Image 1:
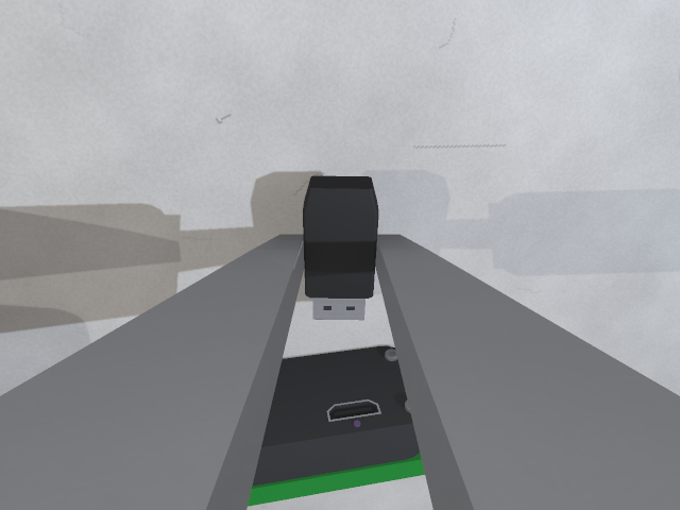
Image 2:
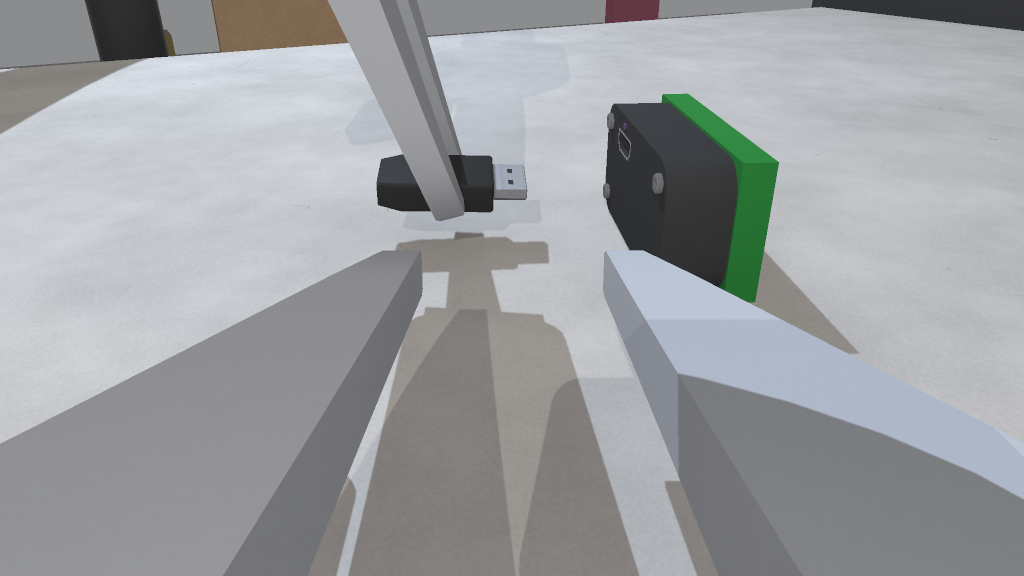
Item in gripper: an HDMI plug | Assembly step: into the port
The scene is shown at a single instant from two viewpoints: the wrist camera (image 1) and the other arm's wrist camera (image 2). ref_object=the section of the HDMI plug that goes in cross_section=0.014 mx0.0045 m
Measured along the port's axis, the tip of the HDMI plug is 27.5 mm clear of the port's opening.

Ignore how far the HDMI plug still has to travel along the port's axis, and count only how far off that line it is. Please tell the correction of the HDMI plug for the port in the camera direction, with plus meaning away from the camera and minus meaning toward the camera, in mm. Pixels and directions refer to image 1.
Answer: -9 mm

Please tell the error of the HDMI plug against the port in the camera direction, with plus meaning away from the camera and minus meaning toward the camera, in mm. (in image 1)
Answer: +9 mm

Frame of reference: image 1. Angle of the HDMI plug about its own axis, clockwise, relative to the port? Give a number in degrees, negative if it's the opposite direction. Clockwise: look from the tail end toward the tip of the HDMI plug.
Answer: 11

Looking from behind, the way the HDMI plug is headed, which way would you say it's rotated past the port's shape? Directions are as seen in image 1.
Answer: Clockwise.

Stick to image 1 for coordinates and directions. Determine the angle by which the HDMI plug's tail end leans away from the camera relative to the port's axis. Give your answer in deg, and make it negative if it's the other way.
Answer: -2

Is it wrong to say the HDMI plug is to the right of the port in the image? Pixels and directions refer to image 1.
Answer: Yes
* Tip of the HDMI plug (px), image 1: (338, 315)
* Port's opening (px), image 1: (353, 409)
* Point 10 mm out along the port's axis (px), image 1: (353, 385)
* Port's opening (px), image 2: (624, 145)
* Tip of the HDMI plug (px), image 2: (525, 184)
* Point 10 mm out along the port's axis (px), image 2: (588, 145)
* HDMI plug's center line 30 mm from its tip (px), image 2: (415, 182)
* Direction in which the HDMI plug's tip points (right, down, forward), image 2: [1.00, 0.01, 0.07]
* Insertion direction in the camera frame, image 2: [1.00, -0.03, 0.06]
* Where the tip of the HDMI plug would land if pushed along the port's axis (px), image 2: (623, 181)
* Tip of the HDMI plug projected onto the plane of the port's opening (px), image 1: (338, 386)

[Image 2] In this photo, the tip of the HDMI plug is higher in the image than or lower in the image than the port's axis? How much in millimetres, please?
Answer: Lower, 10 mm

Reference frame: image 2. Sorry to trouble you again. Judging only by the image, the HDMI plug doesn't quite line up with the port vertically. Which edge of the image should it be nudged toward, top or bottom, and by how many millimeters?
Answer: Top, 10 mm
